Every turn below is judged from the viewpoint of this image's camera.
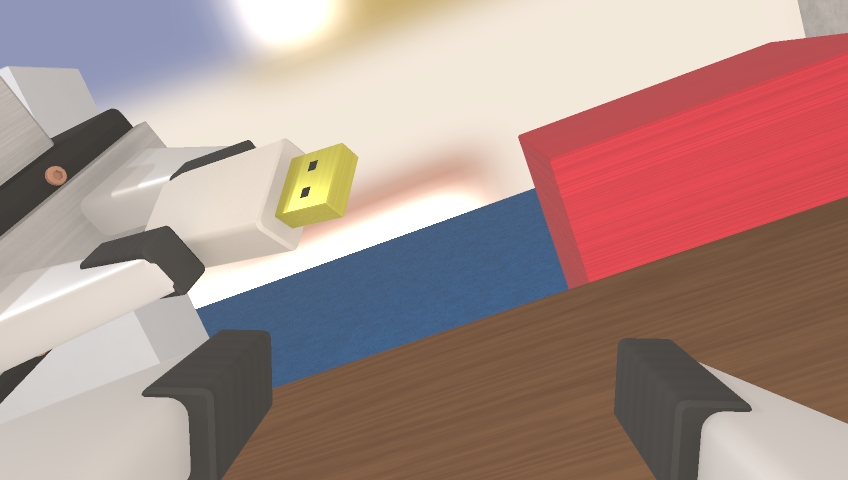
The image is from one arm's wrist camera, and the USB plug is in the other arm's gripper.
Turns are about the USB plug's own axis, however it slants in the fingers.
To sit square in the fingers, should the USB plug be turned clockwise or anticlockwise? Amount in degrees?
Clockwise, 21 deg

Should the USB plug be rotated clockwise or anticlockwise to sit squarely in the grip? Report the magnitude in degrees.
Clockwise, 21 deg
